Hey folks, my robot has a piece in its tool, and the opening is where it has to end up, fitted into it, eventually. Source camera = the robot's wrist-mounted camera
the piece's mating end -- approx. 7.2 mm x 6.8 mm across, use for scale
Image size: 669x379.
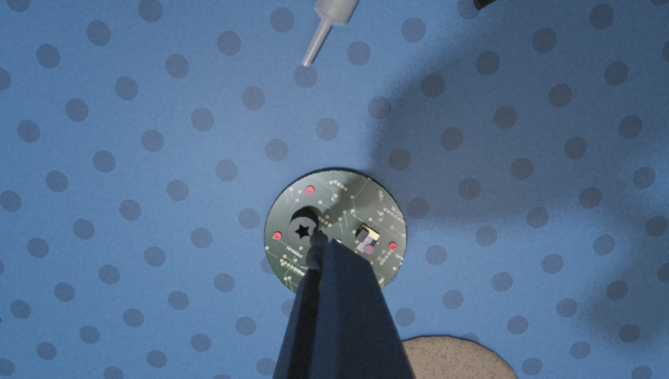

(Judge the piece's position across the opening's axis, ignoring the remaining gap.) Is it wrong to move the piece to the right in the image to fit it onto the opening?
Yes
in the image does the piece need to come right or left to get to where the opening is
left
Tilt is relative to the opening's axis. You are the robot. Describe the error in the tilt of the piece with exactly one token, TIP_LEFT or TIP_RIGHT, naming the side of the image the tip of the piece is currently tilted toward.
TIP_LEFT
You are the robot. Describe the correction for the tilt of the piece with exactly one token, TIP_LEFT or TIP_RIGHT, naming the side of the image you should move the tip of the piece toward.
TIP_RIGHT
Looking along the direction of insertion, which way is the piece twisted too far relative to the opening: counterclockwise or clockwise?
counterclockwise
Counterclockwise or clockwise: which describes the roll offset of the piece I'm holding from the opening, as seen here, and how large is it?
Counterclockwise, 20°.
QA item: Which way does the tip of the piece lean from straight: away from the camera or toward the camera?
The tip leans 10° away from the camera.
